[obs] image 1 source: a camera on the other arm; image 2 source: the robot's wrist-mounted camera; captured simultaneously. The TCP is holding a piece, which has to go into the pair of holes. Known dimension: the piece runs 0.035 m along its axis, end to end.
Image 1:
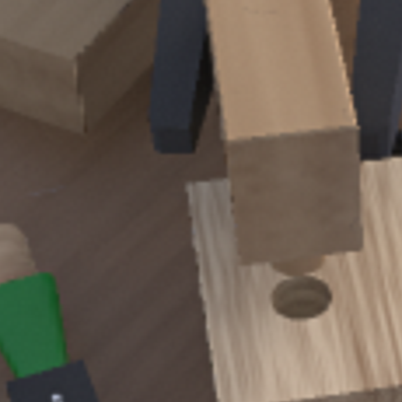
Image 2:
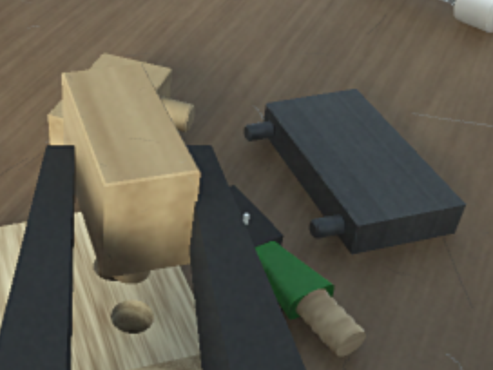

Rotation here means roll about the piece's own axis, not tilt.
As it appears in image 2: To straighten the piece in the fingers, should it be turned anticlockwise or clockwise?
Clockwise

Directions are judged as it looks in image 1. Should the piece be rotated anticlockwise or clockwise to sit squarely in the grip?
Clockwise

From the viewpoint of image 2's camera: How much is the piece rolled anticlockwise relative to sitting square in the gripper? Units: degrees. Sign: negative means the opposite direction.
13.0
